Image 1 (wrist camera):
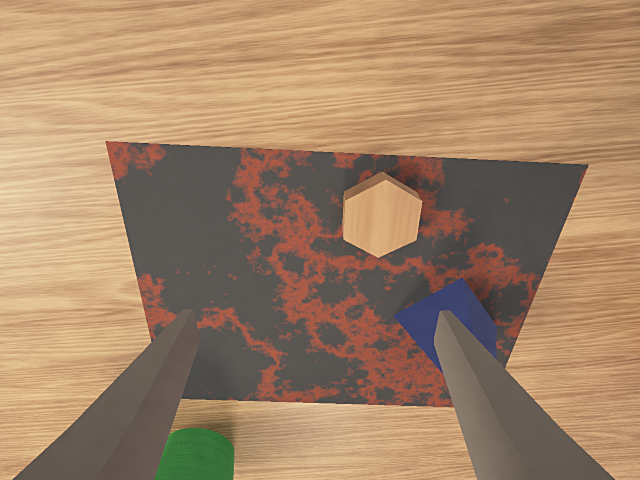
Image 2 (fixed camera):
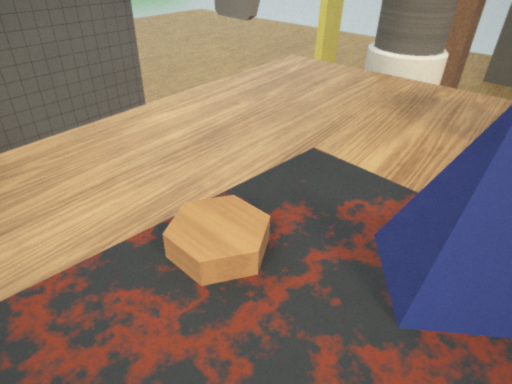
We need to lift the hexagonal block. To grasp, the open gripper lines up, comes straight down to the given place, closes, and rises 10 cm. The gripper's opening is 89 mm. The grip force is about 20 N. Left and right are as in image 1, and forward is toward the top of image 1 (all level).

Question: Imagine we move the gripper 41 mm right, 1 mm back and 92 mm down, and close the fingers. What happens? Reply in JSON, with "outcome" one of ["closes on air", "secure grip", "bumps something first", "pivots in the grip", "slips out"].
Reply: {"outcome": "secure grip"}

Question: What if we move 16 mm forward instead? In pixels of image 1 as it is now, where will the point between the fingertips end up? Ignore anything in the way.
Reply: (316, 290)

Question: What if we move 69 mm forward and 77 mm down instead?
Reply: (317, 96)

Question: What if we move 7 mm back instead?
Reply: (317, 339)

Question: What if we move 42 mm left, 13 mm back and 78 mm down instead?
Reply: (244, 249)

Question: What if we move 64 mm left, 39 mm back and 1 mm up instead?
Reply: (165, 397)

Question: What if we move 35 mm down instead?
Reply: (317, 271)

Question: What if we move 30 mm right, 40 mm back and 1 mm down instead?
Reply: (388, 395)

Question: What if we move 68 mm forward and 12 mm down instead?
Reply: (316, 130)
